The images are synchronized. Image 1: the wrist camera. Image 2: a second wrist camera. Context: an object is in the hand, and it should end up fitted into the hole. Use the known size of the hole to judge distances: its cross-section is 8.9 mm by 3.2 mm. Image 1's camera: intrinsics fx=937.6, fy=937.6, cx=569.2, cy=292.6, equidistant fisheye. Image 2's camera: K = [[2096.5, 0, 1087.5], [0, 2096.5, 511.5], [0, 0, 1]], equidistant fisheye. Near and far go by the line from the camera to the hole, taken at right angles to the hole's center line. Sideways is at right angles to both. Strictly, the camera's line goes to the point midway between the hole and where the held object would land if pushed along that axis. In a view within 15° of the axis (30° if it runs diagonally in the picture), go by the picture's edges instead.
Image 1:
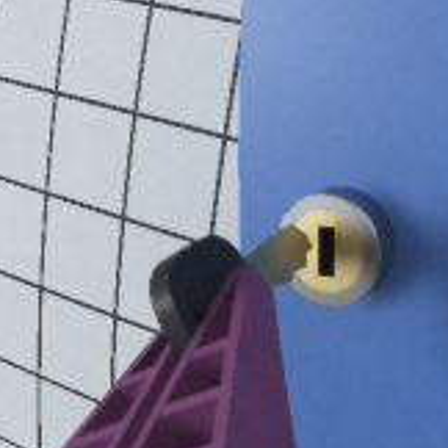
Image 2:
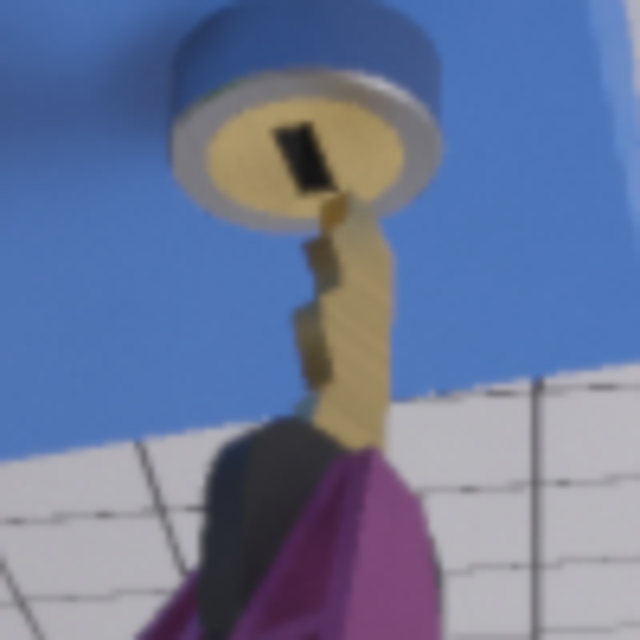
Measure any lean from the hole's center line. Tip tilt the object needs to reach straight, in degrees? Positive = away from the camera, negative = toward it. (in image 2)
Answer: -4°
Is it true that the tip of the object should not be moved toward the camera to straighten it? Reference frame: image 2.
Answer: No
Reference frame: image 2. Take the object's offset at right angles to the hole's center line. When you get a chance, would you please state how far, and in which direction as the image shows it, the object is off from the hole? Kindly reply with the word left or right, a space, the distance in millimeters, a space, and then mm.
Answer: right 3.0 mm
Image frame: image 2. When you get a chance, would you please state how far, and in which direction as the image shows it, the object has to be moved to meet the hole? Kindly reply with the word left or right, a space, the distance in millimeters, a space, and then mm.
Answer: left 3.0 mm
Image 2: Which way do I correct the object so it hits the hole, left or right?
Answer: left
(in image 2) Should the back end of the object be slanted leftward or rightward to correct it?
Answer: It should be slanted rightward.
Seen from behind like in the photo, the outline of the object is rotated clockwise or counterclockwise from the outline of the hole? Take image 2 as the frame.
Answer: counterclockwise
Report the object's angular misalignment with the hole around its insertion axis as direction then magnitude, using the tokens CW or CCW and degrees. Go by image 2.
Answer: CCW 26
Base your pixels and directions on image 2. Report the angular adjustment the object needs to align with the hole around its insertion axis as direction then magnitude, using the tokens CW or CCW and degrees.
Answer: CW 26
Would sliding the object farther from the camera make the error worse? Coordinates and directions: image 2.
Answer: Yes
